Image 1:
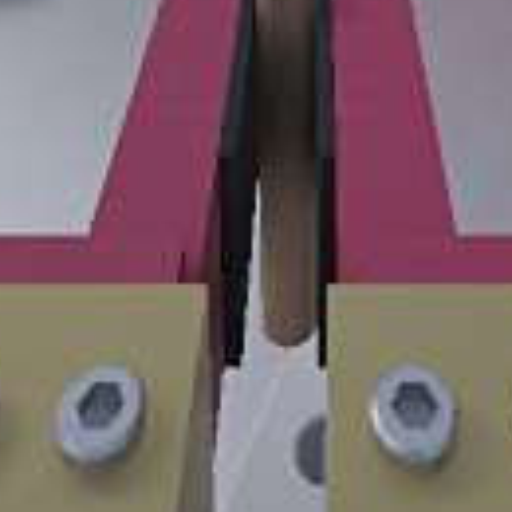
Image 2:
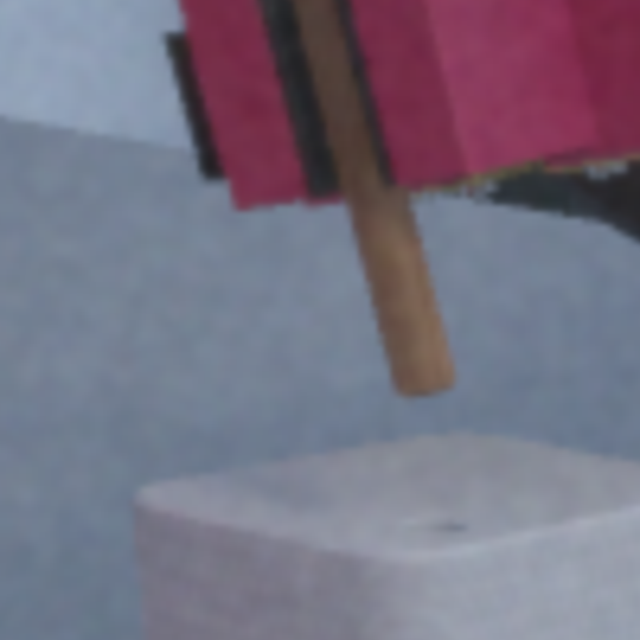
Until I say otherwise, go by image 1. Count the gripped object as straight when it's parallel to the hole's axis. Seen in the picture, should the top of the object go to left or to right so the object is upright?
left

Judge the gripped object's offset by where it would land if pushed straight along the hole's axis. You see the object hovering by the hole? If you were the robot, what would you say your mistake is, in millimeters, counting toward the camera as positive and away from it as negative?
-3.2 mm
